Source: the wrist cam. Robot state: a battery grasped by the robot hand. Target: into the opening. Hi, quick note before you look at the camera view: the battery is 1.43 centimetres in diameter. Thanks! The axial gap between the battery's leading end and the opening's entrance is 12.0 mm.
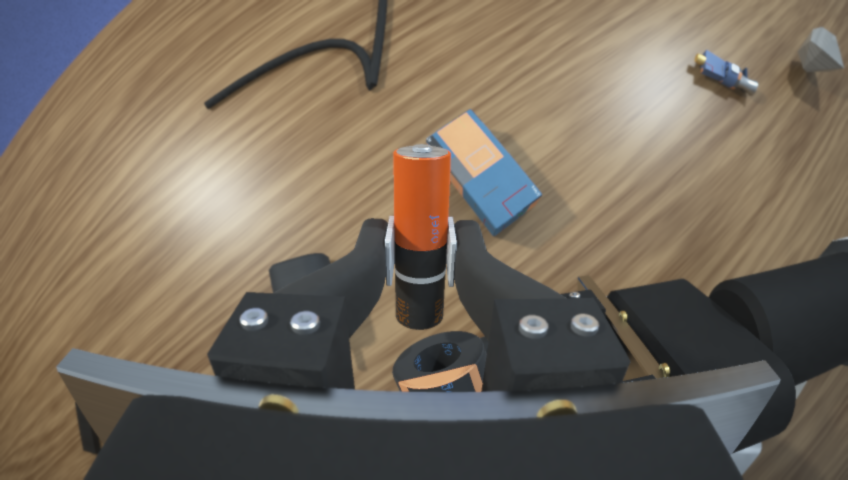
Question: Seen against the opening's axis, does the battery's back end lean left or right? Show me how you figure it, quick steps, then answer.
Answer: Tip at [419, 316]
50 mm back along its center line: [422, 151]
If it were straight, that would be at [361, 156]
The difference has a component of 56.3 px right
At about 3.85 px/mm, that's 56.3 / 3.85 = 14.6 mm
Its back end leans asin(14.6 / 50) = 17° that way, so its tip points left
=> right
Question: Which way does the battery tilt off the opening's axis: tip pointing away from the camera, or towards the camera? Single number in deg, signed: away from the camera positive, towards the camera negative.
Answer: 13
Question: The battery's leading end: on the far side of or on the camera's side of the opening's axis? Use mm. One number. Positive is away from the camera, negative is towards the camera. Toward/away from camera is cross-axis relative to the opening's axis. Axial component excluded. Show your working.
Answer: Tip at [419, 316], opening at [437, 356]
Gap along the axis ≈ 12.0 mm
Pushed straight in, it lands at [431, 348]
Its miss has a component of 9.6 px away from the camera
Scale that way ≈ 1.65 px/mm
Offset = 9.6 / 1.65 = 5.8 mm
=> 5.8
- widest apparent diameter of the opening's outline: 50 px
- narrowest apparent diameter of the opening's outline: 26 px
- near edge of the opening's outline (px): [441, 369]
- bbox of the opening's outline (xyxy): [413, 342, 461, 372]
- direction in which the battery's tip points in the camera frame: [-0.02, 0.91, 0.42]
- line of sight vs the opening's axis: 59 deg
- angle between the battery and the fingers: 90 deg
